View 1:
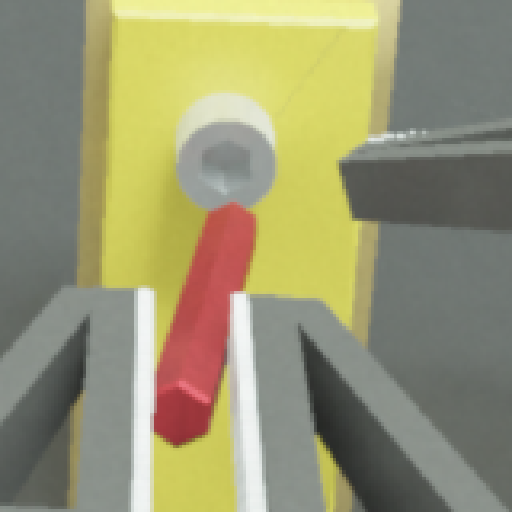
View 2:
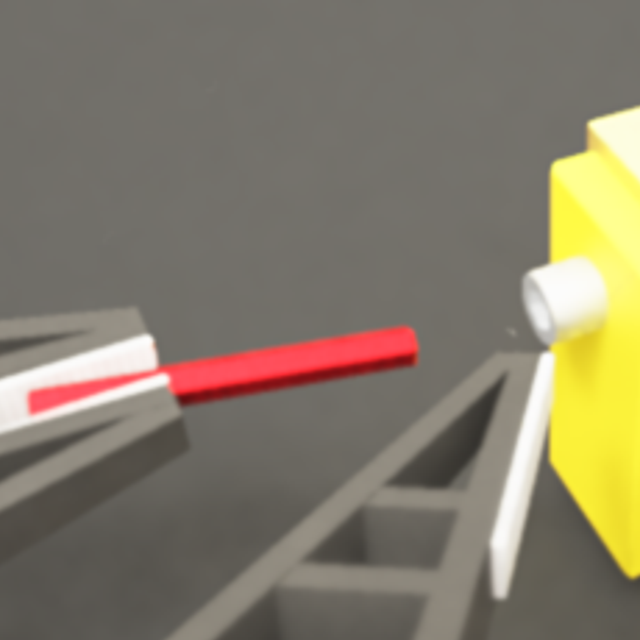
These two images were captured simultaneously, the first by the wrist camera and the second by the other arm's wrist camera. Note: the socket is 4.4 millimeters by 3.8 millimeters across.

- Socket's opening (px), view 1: [226, 166]
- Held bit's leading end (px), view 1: [232, 227]
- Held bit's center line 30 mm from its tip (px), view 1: [184, 391]
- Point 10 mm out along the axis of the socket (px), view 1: [231, 219]
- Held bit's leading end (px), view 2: [412, 345]
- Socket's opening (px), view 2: [539, 309]
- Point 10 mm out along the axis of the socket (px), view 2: [445, 341]
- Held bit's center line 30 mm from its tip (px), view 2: [72, 403]
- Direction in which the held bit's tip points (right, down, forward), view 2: [0.92, -0.15, 0.37]
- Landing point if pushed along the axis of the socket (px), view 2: [538, 303]
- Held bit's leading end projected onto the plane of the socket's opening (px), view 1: [226, 157]
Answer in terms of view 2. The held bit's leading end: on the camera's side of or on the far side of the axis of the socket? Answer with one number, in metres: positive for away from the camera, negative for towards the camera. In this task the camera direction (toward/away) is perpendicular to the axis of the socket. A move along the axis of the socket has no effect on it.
-0.0005
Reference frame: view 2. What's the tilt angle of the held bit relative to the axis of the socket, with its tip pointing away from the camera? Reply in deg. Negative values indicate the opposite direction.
-1
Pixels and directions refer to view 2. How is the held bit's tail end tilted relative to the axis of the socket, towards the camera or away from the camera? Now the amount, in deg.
Away, 1°
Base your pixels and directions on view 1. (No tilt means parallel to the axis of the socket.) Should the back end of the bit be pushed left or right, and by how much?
Right, 6°
